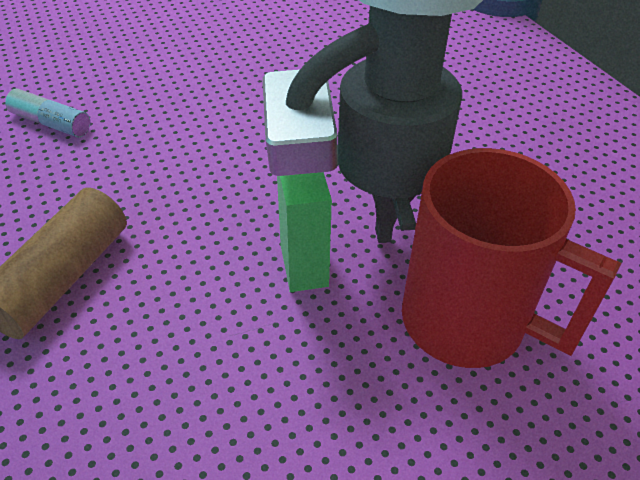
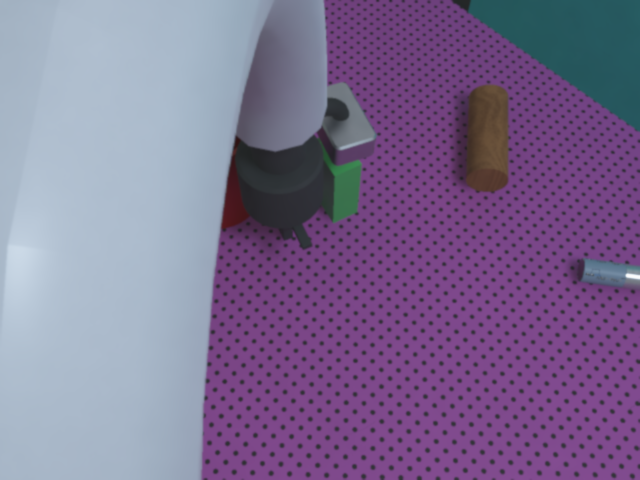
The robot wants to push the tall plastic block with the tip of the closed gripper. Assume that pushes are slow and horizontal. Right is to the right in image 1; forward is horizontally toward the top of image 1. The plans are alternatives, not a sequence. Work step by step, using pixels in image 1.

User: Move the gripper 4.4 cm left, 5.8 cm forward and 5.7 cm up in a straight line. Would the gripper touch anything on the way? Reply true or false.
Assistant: Path of the gripper's tip: (383, 235) to (319, 115)
Height above the table: 0.6 cm to 6.2 cm
Nothing is in the way.
Answer: false

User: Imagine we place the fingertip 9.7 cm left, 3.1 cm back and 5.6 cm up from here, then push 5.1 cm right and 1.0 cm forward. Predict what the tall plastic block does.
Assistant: Center of mass: (303, 225)
Path: (227, 208) to (314, 197)
The push is 6.1 cm up, and the edge of the base is 1.3 cm past the center of mass.
Tipping takes table friction over about 0.2, and most tables have more.
Answer: It starts to tip over.
